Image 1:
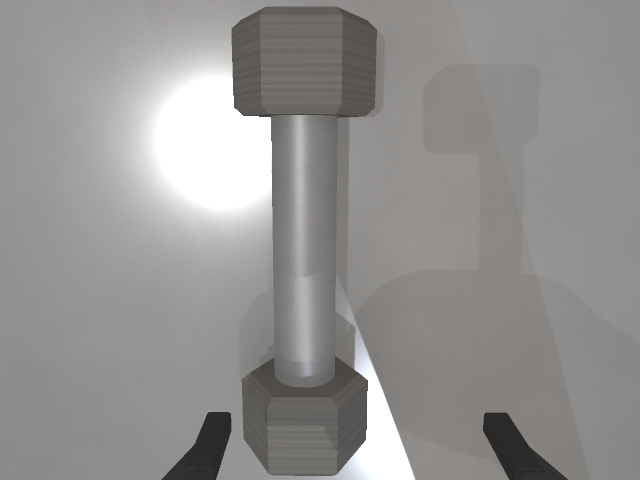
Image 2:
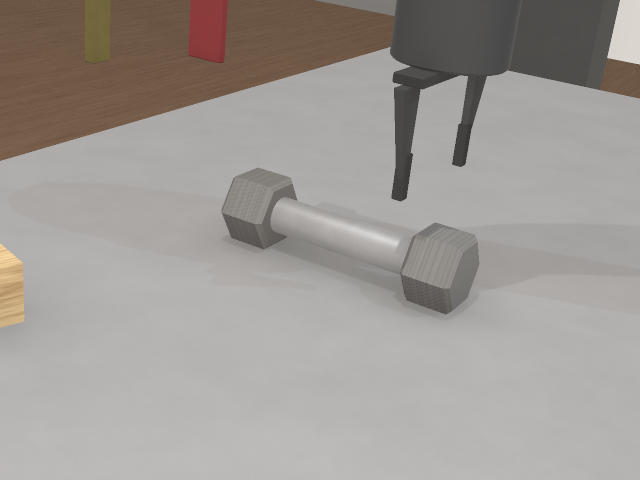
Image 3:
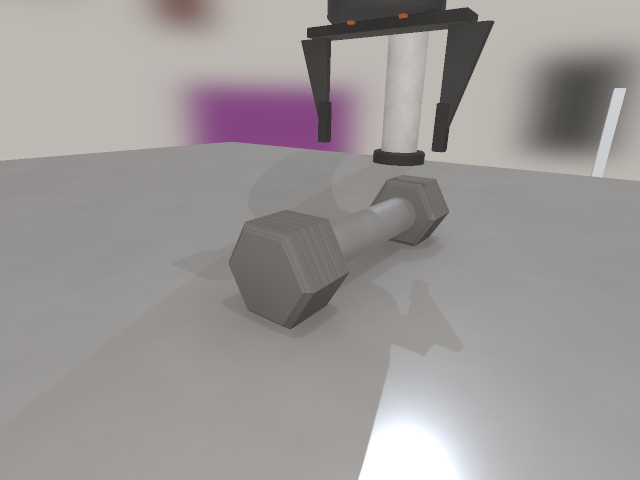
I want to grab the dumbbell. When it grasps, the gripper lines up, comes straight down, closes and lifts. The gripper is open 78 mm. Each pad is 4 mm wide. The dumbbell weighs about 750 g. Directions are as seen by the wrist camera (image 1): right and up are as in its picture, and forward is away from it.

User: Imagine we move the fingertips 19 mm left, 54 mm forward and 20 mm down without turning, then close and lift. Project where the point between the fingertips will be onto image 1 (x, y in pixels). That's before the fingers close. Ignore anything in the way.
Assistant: (302, 422)

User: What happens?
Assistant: It swings in the fingers, since they grip too far from its center of mass.

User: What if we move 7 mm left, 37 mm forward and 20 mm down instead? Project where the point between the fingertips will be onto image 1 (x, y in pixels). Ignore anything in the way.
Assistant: (331, 439)

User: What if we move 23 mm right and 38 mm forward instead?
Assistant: (410, 386)

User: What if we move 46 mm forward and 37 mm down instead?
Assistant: (348, 472)

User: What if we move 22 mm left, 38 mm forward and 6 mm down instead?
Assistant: (292, 400)
